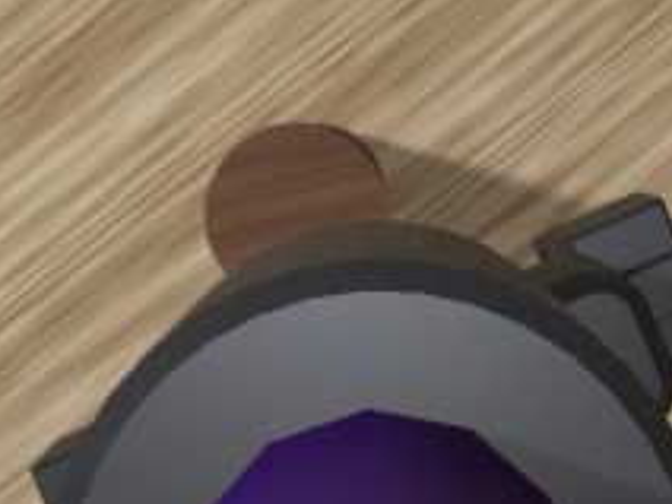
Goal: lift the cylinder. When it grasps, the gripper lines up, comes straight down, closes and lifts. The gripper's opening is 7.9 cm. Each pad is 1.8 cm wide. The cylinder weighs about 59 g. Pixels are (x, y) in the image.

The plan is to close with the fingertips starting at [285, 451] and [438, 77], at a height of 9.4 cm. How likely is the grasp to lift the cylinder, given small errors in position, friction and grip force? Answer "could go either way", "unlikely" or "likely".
could go either way
